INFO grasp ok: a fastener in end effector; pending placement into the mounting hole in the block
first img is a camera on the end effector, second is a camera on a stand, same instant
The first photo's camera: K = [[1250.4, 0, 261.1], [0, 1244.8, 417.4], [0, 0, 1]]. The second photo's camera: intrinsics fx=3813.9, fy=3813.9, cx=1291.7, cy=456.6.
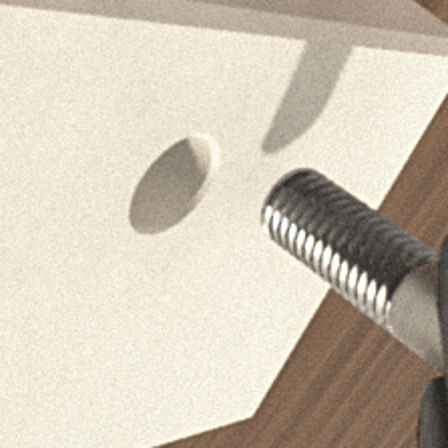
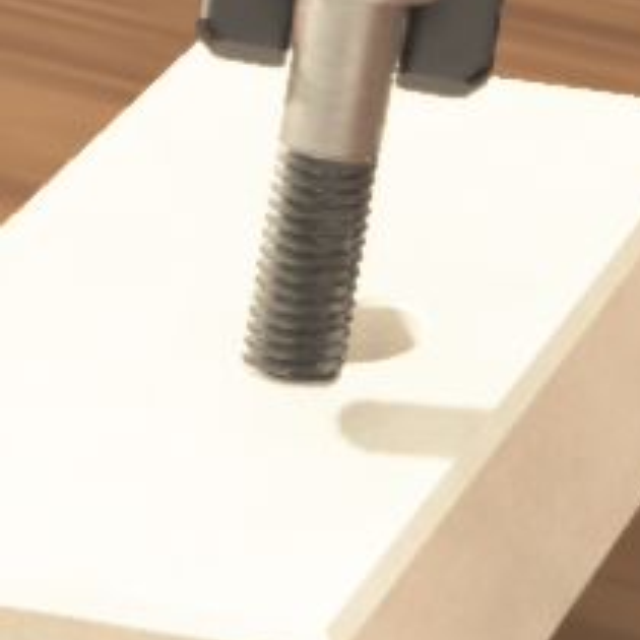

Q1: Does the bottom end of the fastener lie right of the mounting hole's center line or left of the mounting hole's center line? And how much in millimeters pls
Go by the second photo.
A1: Left, 6.1 mm
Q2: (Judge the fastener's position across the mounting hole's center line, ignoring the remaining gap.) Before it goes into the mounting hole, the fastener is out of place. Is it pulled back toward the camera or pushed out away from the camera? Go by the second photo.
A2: Pulled back
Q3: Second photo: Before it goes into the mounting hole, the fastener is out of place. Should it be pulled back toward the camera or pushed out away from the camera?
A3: Pushed out
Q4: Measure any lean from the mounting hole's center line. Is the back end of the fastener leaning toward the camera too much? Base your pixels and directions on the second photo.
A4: No
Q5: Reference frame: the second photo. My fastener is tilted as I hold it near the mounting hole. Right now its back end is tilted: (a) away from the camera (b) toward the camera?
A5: a
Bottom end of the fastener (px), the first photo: (292, 203)
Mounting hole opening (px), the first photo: (175, 185)
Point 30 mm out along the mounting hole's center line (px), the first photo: (429, 406)
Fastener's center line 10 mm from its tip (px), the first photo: (358, 252)
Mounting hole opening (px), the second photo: (365, 330)
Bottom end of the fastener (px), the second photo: (291, 371)
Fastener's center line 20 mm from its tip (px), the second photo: (332, 129)
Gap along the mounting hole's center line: 3.9 mm
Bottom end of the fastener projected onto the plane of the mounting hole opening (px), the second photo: (296, 414)
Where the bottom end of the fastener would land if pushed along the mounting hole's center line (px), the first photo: (263, 179)
